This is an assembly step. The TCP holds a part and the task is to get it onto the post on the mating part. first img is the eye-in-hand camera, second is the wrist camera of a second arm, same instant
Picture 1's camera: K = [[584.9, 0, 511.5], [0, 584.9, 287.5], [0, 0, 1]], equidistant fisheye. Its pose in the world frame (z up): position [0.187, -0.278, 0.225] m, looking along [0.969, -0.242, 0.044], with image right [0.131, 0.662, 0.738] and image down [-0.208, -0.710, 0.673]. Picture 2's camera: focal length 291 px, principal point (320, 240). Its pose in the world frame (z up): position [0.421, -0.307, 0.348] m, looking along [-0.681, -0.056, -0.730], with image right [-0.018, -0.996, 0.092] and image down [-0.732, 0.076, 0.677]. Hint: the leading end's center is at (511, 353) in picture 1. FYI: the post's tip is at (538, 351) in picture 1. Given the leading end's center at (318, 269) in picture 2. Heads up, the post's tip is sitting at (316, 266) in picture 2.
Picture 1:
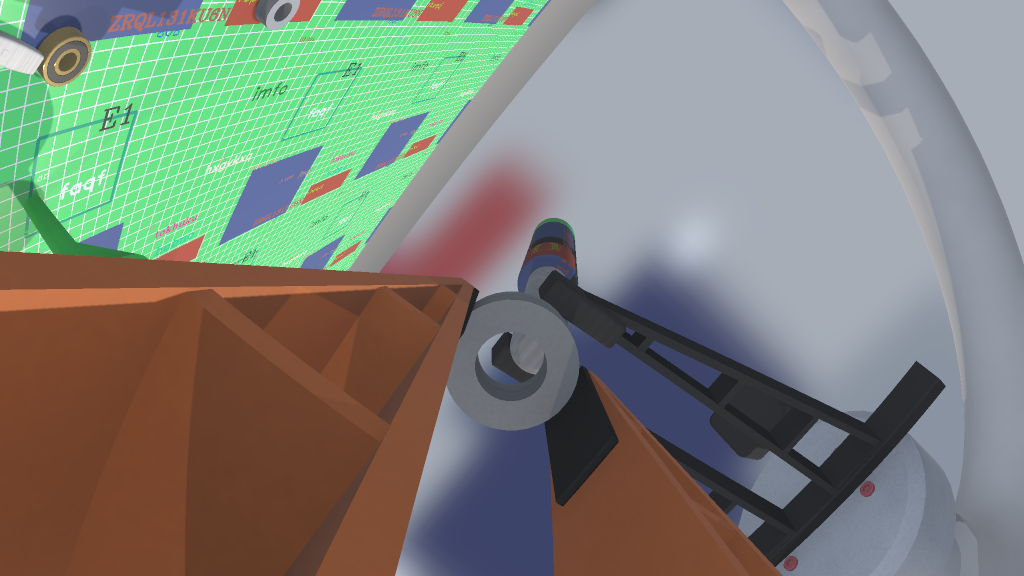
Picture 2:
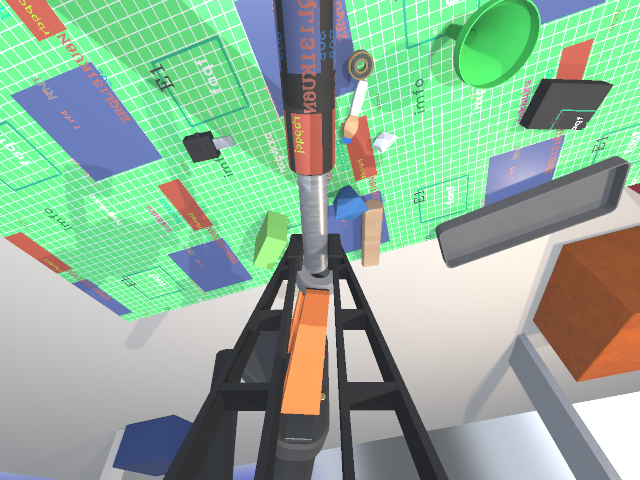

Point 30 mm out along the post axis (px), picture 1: (529, 414)
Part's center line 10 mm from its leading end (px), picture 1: (511, 366)
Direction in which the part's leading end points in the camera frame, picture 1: [0.00, -0.14, 0.99]
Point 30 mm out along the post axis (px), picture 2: (317, 302)
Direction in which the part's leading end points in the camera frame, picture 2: [0.12, -0.77, -0.63]
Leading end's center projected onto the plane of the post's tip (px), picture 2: (318, 259)
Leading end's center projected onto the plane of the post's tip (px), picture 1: (514, 340)
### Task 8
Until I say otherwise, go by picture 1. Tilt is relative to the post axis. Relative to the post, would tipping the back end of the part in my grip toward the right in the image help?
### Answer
No
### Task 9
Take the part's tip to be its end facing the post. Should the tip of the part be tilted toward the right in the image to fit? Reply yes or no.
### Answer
yes
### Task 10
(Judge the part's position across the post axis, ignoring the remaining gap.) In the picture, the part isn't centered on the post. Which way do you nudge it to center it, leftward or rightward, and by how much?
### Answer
Rightward, 5 mm
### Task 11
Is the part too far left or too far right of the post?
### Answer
left
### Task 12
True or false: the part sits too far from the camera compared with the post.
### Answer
False
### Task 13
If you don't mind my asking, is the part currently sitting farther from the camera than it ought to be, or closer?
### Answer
closer
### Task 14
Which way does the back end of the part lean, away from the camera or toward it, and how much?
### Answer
Toward the camera, 7 degrees.
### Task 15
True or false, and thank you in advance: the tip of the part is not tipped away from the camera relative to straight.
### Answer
False
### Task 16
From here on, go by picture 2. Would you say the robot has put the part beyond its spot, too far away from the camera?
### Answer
Yes
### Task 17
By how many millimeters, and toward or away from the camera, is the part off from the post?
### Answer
5 mm away from the camera.
